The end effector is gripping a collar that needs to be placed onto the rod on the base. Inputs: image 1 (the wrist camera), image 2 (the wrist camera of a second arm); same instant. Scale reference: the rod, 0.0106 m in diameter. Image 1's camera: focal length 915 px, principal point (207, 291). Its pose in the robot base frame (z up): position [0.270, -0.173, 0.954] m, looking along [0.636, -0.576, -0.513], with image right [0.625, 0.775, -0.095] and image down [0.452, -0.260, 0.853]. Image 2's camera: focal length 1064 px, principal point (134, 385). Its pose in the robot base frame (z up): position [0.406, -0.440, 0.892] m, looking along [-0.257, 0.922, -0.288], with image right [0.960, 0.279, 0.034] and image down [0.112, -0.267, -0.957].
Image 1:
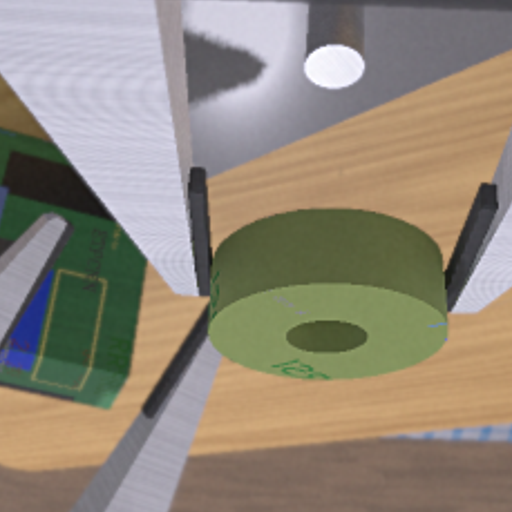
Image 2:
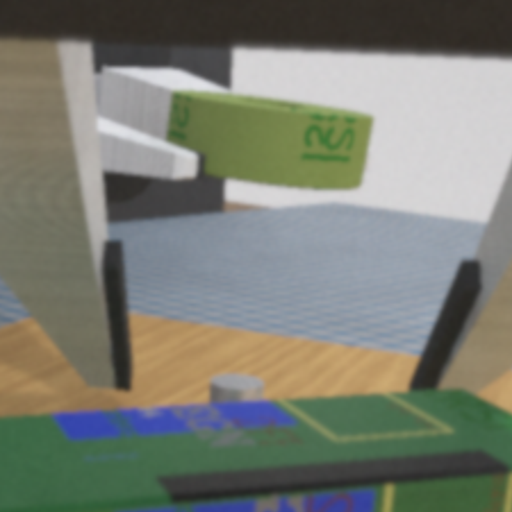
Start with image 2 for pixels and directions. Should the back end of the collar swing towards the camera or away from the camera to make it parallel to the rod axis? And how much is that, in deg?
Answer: 1.5° away

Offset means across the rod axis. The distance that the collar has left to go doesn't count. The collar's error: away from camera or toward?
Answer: Toward the camera.

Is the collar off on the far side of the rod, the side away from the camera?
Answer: No
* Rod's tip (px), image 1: (334, 67)
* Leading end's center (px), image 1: (325, 266)
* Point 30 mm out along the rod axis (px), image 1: (329, 199)
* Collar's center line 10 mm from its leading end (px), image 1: (326, 323)
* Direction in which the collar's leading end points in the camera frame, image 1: [0.05, -0.89, 0.45]
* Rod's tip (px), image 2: (237, 381)
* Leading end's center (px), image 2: (261, 171)
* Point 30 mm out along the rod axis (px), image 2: (246, 230)
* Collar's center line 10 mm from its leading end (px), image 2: (270, 116)
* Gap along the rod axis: 41.3 mm
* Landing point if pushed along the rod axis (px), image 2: (247, 385)
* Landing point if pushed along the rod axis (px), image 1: (332, 79)

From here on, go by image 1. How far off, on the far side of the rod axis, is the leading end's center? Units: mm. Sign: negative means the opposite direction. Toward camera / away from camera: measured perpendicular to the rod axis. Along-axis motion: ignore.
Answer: 3.0

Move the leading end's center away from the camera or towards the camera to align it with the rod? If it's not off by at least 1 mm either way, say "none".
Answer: Towards
